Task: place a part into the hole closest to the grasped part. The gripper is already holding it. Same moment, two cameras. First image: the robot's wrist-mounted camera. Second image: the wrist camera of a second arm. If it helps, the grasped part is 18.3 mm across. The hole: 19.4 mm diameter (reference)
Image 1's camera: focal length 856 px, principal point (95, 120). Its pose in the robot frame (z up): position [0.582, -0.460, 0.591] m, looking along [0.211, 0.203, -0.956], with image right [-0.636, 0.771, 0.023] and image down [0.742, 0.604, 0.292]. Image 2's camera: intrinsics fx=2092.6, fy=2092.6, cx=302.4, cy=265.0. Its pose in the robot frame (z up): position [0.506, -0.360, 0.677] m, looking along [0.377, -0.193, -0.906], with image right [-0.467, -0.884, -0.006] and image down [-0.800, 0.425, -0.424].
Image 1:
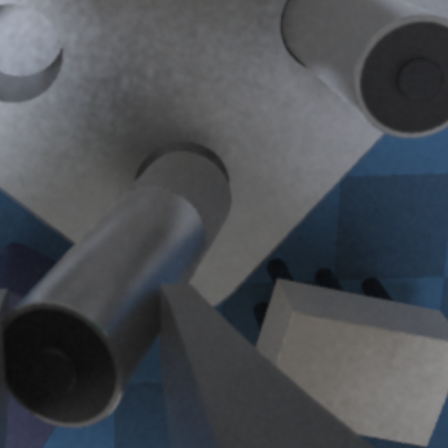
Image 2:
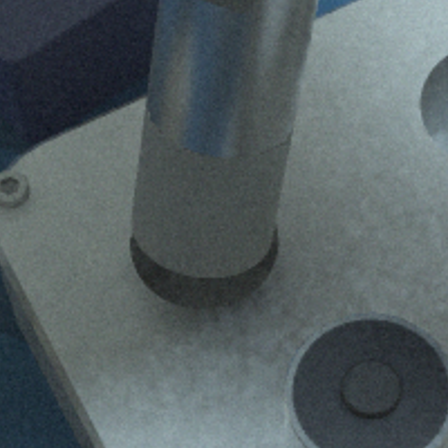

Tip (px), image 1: (186, 195)
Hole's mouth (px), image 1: (181, 187)
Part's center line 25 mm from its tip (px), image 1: (148, 244)
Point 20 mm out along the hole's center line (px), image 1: (195, 228)
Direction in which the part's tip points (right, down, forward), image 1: [0.35, -0.26, 0.90]
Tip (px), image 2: (201, 229)
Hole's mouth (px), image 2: (204, 241)
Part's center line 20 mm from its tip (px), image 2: (220, 112)
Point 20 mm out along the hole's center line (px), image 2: (196, 170)
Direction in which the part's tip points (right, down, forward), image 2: [-0.15, 0.70, 0.70]
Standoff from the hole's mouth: 4.2 mm
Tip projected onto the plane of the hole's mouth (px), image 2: (203, 243)
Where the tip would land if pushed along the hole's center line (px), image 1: (183, 187)
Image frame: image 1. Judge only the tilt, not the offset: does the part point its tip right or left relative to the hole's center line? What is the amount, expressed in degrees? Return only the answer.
21° right
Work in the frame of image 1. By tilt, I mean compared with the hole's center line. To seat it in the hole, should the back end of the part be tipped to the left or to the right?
right
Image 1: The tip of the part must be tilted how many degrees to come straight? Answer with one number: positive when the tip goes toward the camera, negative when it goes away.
+8°
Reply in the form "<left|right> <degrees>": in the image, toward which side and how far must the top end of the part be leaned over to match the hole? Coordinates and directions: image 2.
left 11
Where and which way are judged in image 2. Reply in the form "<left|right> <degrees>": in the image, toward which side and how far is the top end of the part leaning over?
right 11
